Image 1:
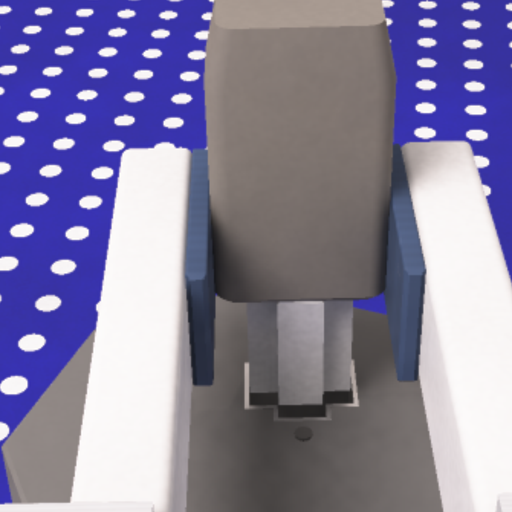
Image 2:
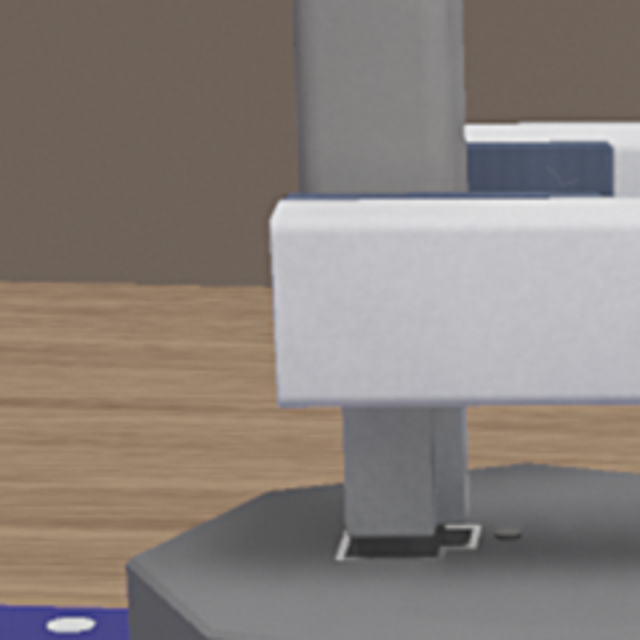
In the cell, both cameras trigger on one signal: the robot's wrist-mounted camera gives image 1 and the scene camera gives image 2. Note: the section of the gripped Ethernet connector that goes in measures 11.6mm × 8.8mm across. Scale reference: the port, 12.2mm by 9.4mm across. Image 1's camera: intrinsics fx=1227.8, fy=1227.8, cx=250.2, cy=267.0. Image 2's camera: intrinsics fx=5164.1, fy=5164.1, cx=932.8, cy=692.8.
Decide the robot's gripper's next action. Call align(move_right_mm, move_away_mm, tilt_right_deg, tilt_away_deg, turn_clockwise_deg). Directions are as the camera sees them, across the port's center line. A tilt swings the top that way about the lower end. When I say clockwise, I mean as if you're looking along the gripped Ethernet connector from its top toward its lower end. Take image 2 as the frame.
align(0.0, 0.2, 0, 0, 0)
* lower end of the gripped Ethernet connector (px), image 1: (298, 374)
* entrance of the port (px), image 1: (300, 384)
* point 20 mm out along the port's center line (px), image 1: (300, 246)
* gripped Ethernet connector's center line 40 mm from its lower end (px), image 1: (298, 67)
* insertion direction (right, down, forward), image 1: [0.02, 0.81, 0.59]
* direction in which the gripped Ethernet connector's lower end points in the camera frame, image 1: [0.02, 0.81, 0.59]
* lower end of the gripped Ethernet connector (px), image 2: (396, 518)
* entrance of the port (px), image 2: (396, 537)
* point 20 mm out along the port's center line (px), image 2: (388, 283)
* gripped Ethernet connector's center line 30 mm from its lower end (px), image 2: (383, 133)
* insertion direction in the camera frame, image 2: [0.00, 0.96, 0.29]
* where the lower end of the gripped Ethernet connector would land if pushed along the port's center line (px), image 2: (396, 538)
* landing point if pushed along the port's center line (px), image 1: (298, 384)
